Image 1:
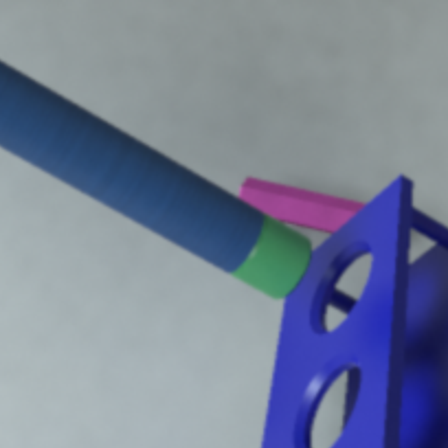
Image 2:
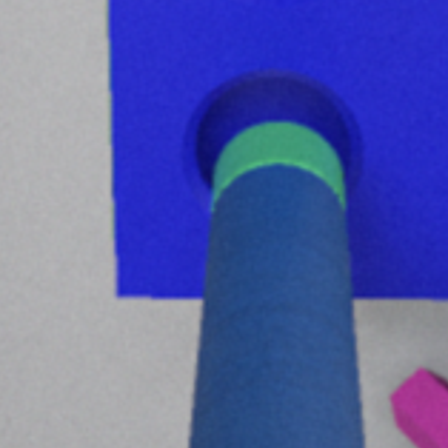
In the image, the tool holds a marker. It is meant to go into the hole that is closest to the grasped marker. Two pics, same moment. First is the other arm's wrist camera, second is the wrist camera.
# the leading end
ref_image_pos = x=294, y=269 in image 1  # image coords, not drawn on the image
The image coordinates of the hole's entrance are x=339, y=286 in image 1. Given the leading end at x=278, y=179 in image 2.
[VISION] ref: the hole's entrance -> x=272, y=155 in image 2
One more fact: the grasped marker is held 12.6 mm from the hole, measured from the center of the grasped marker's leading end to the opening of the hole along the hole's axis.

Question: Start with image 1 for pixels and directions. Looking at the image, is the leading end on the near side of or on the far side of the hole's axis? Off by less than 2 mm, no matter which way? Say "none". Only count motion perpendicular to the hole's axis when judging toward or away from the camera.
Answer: none
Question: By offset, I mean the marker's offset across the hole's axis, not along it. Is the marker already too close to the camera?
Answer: Yes
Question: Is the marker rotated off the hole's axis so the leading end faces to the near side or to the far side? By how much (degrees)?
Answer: 0 deg
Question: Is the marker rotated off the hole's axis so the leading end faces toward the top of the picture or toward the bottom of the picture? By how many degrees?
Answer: 0 deg
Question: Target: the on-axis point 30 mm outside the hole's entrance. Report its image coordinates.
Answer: x=236, y=228
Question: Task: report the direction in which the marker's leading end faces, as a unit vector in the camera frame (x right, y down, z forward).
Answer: [0.83, 0.50, 0.26]
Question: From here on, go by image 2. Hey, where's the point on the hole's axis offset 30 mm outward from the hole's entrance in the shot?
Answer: x=271, y=250
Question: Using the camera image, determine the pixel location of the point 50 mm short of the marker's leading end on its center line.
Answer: x=277, y=375
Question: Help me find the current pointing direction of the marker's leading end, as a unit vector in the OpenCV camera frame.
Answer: [0.00, -0.30, 0.95]
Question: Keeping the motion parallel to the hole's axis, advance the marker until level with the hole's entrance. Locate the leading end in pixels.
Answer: x=278, y=142
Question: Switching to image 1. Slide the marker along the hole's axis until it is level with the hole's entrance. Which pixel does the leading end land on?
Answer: x=337, y=294
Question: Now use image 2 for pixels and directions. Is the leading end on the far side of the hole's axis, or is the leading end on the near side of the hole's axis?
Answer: near side
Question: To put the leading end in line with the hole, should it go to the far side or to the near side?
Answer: far side
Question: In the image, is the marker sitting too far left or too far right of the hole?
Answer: Right
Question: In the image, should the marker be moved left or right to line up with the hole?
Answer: Left
